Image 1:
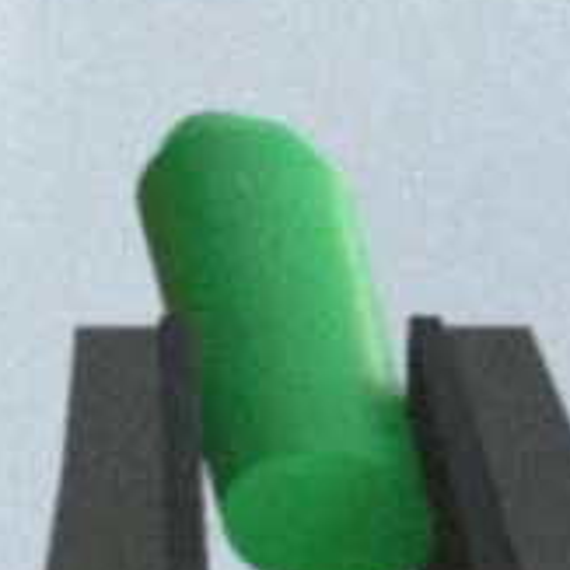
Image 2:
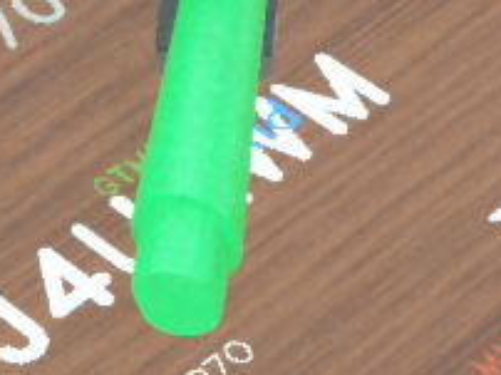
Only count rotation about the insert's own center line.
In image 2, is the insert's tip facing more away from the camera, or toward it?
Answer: toward
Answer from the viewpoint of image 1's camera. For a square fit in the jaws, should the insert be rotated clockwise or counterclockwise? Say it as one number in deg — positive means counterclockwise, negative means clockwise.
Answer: +14
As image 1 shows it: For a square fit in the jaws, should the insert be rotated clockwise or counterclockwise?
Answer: counterclockwise
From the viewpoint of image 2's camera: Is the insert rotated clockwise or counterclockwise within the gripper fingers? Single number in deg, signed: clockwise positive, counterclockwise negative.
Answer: -14
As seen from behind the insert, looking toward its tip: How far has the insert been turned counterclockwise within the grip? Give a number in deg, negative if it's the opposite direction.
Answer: -14
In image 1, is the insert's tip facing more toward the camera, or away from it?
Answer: away
